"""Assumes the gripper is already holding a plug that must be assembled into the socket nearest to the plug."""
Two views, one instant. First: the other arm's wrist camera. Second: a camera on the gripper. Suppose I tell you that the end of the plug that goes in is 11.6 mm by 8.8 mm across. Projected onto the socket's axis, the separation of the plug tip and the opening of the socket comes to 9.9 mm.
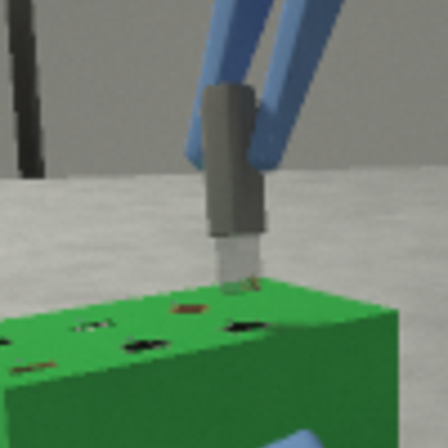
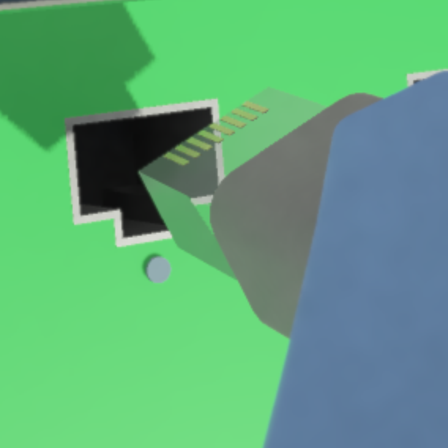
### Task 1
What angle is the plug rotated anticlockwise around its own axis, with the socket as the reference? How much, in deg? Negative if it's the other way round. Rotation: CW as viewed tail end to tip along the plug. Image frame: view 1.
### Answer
26

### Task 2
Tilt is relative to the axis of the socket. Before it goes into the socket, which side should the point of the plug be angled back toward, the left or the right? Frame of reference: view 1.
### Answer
It should be angled back toward the left.

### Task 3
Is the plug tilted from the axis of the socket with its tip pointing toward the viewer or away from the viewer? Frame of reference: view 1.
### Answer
Toward

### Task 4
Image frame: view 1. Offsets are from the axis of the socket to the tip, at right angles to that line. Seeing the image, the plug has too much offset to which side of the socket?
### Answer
The left

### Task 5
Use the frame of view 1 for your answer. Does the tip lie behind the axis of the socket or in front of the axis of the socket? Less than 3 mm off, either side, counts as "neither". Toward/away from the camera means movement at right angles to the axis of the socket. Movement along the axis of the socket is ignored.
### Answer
neither

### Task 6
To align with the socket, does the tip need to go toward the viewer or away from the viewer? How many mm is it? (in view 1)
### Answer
Away, 0.5 mm
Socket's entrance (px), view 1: (246, 327)
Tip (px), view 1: (241, 291)
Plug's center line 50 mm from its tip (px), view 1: (229, 103)
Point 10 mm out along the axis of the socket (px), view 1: (245, 290)
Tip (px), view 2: (222, 165)
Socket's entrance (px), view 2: (147, 160)
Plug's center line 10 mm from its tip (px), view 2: (284, 193)
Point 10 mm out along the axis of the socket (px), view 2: (207, 165)
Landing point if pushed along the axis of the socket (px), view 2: (161, 160)
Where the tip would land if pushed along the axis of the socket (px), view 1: (242, 327)

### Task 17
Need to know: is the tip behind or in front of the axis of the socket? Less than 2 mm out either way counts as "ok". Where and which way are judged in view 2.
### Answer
ok

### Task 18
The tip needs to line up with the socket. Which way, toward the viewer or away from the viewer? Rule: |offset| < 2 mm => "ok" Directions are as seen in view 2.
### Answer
ok
